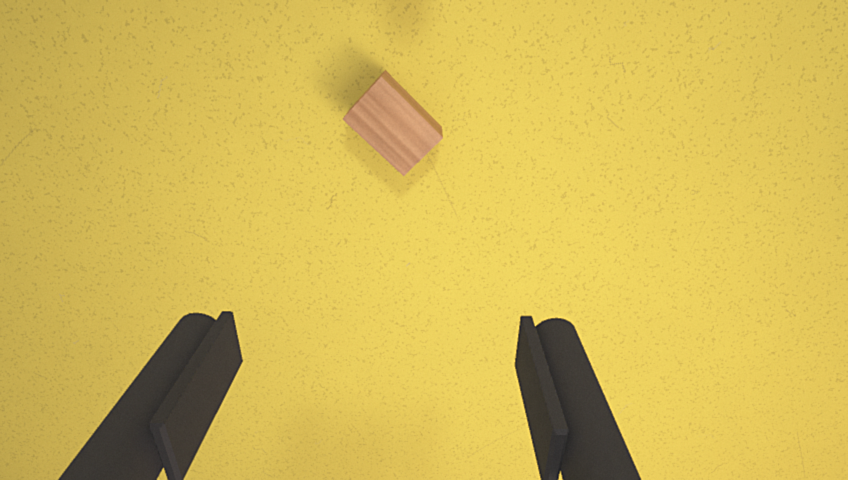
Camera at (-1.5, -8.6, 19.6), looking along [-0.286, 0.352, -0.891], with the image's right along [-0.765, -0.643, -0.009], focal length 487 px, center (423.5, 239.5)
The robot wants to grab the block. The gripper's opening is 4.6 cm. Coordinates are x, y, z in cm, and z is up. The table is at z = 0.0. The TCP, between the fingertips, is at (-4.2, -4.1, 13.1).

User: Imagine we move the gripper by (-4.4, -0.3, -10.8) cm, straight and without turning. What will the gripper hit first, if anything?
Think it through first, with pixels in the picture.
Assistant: Path of the gripper's tip: (377, 337) to (498, 215)
Height above the table: 13.1 cm to 2.3 cm
Nothing is in the way.
Answer: Nothing

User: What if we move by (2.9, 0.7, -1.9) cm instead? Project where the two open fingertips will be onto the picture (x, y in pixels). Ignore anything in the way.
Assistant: (122, 211) and (365, 215)

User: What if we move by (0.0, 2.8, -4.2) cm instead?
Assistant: (238, 302) and (414, 305)

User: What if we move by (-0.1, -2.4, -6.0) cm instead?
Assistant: (370, 137) and (547, 140)

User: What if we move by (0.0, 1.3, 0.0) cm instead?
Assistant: (202, 380) and (465, 384)
